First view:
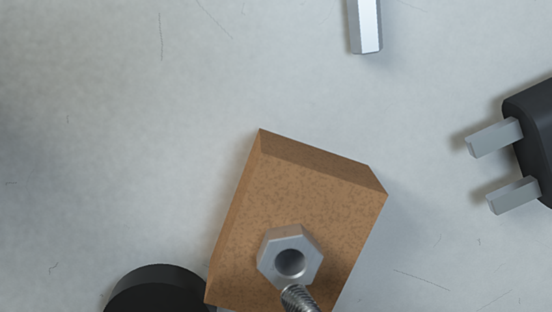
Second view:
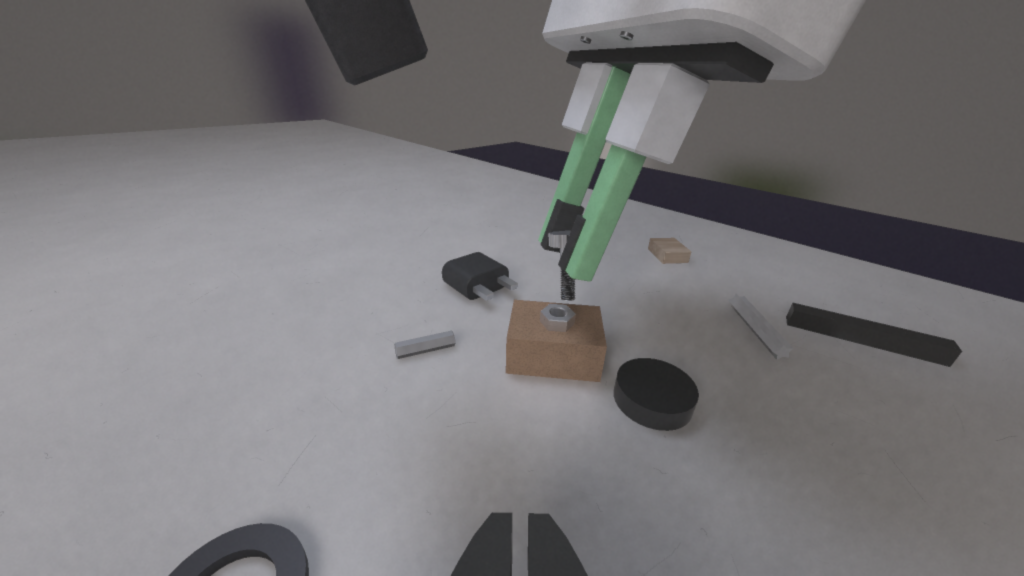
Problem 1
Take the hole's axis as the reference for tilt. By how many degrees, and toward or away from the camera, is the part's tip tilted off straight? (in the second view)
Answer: 14 degrees, toward the camera.

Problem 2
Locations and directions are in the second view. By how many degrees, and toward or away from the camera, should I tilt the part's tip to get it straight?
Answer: 14 degrees, away from the camera.

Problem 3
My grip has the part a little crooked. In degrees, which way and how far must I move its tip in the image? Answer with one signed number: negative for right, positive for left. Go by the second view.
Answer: 6°

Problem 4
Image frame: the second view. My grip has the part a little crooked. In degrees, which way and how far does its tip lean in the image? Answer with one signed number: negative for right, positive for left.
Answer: -6°

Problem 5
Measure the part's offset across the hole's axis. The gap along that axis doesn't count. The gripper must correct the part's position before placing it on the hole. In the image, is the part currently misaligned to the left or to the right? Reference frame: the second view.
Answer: To the right

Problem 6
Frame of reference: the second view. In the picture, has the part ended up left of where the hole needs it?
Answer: No

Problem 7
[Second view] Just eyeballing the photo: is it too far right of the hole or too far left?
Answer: It's too far right.

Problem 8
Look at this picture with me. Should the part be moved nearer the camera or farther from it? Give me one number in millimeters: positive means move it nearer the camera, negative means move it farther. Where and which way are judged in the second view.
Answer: +2 mm
